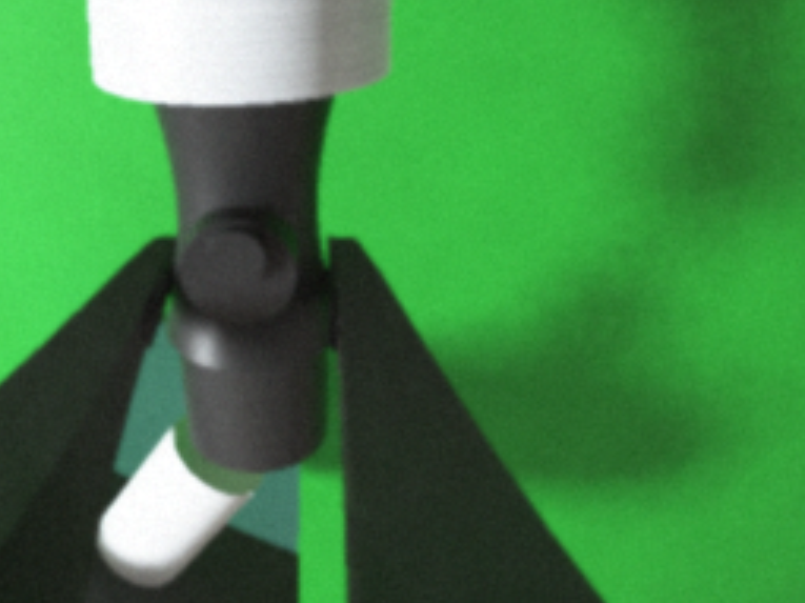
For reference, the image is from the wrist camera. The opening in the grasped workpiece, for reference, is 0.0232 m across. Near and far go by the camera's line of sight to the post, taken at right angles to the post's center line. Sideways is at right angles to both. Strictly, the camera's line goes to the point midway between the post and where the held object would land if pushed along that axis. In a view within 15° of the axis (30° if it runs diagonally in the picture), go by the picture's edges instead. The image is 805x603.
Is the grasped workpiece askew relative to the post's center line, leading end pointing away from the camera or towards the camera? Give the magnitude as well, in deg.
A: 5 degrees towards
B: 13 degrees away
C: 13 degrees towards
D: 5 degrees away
B

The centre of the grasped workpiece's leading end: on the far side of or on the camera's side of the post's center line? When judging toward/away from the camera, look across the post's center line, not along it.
camera's side

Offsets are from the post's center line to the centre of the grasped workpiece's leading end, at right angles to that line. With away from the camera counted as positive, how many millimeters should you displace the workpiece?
7.3 mm

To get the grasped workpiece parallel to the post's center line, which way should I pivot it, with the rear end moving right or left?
right

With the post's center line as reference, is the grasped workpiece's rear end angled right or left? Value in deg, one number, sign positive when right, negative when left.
-31
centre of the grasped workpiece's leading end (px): (258, 426)
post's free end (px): (218, 453)
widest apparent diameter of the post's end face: 104 px
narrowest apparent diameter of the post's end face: 65 px
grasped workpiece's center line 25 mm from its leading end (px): (252, 318)
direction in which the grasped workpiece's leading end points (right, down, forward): [0.00, 0.94, 0.34]
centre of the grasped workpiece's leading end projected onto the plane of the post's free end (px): (214, 478)
